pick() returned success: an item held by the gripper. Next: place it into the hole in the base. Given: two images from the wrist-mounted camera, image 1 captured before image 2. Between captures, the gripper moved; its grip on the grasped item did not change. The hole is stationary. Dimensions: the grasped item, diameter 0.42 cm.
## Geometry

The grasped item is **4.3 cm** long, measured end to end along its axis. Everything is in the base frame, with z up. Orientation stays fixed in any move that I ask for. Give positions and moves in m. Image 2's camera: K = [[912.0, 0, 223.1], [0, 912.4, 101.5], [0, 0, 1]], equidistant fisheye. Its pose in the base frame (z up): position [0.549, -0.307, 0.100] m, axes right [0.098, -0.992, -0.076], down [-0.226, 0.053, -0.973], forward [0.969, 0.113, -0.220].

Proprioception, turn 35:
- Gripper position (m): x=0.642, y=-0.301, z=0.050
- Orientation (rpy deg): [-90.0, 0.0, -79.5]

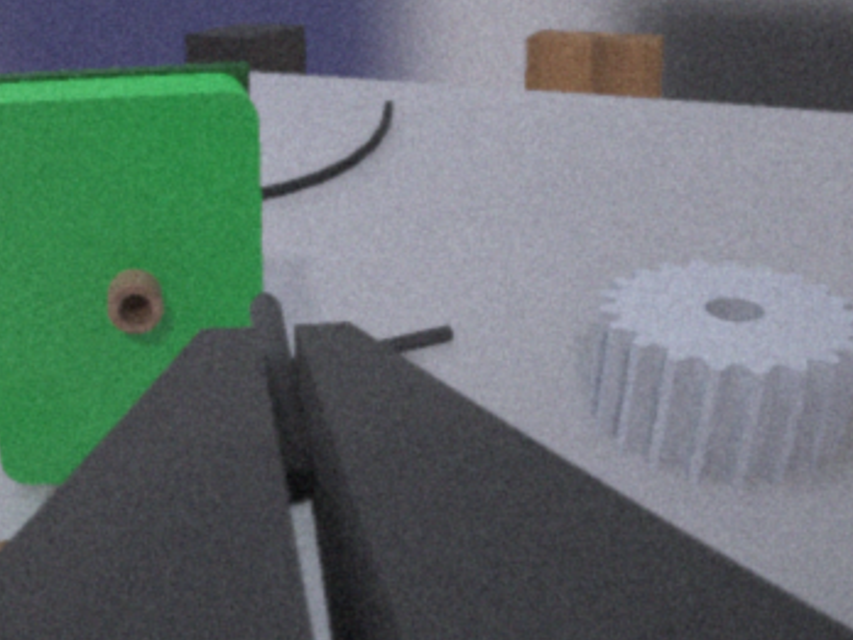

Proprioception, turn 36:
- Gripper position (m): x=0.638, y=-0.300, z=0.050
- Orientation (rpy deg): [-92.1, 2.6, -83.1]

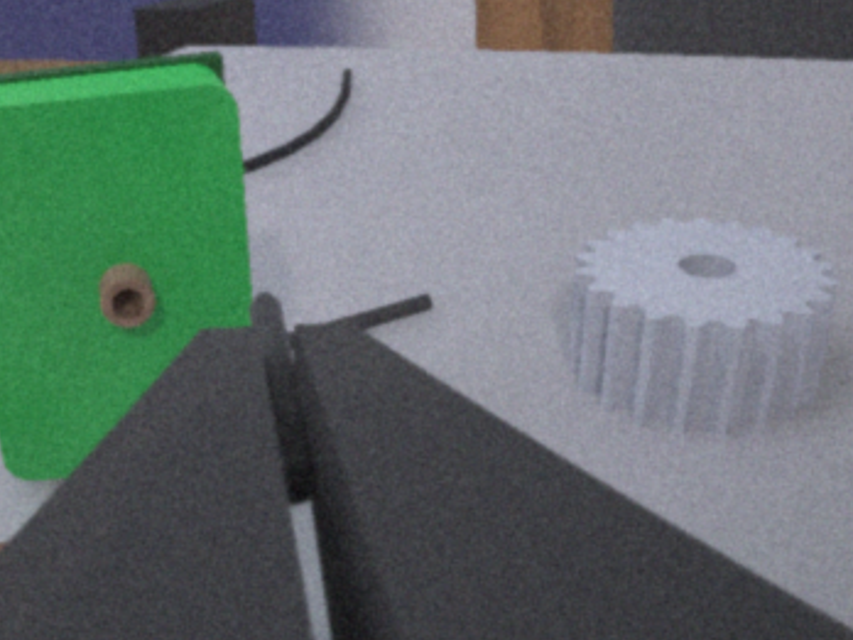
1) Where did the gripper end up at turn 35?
x=0.642, y=-0.301, z=0.050

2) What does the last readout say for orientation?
[-92.1, 2.6, -83.1]
